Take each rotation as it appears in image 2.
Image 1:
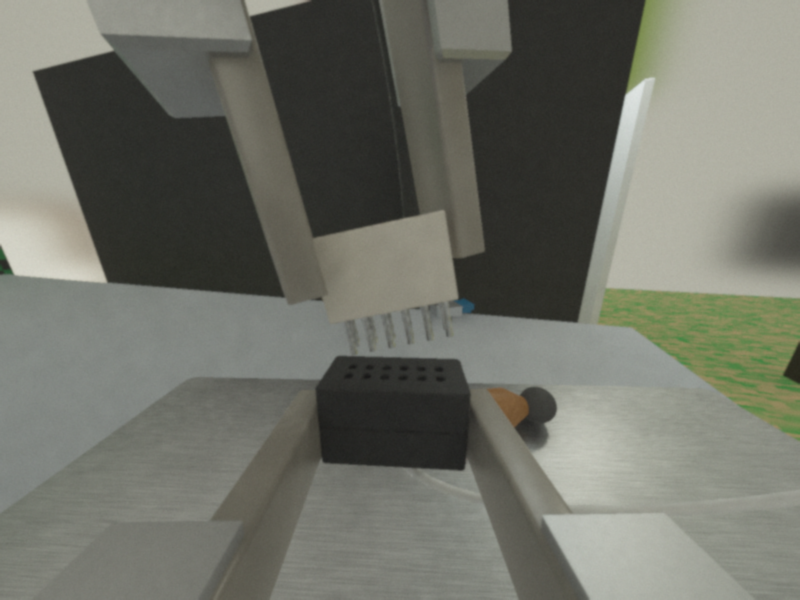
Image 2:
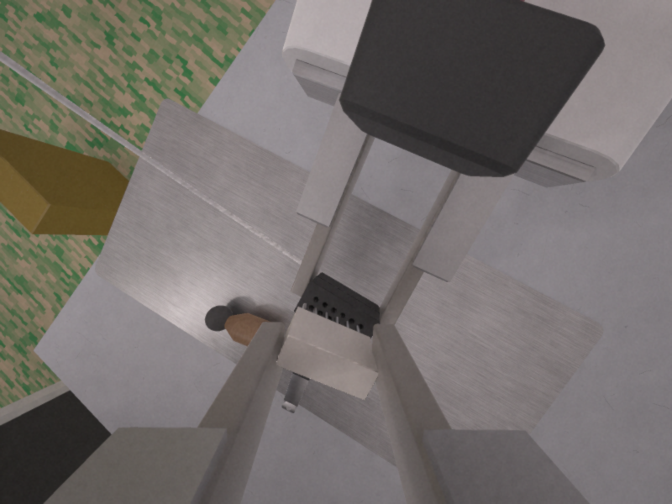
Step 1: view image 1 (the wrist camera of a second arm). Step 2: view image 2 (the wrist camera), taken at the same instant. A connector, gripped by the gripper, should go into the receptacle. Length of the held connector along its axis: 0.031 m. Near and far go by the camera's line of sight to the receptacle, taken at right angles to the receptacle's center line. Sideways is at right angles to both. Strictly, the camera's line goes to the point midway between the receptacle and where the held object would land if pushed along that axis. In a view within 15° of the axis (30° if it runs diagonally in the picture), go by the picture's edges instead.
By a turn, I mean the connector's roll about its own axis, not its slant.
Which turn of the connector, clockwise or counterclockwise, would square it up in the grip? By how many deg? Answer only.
23 deg counterclockwise

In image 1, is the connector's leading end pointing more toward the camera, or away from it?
Away
